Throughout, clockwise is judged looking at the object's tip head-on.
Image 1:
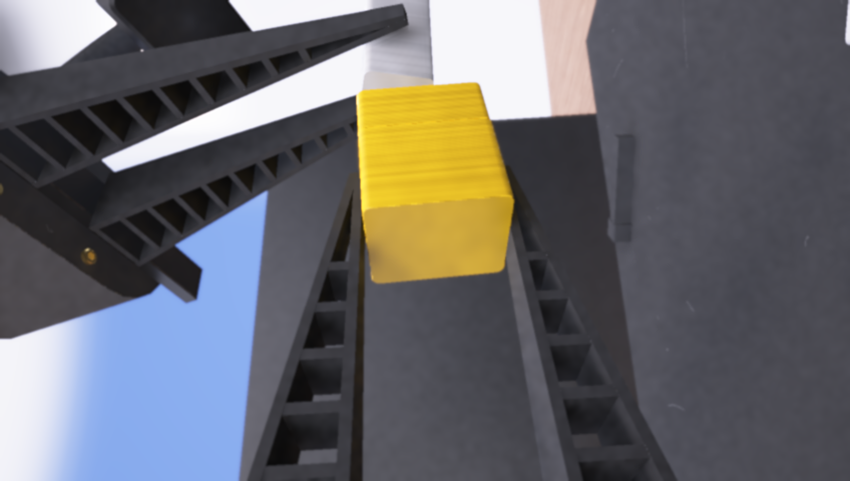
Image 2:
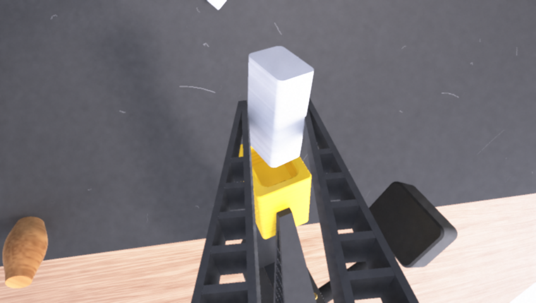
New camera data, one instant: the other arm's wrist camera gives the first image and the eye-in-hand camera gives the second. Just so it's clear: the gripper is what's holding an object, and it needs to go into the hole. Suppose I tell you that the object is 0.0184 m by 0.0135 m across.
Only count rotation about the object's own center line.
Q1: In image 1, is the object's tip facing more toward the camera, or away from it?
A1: Toward
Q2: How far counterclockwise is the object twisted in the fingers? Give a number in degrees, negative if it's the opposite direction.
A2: -30
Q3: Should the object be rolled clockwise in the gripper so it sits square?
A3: No
